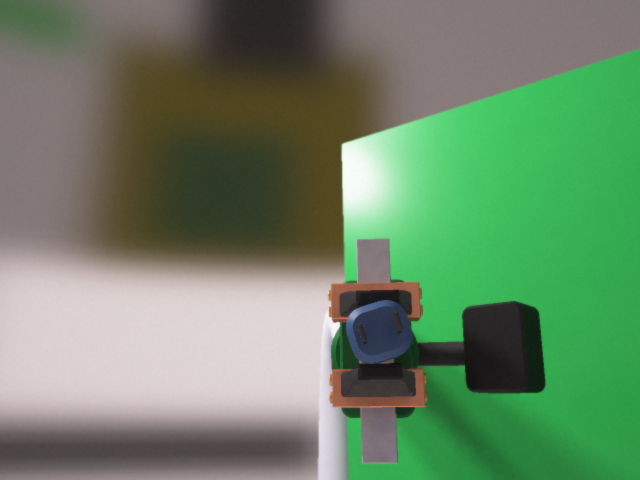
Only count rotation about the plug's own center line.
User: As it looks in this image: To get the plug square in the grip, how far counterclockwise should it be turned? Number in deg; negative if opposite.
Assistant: -16.3
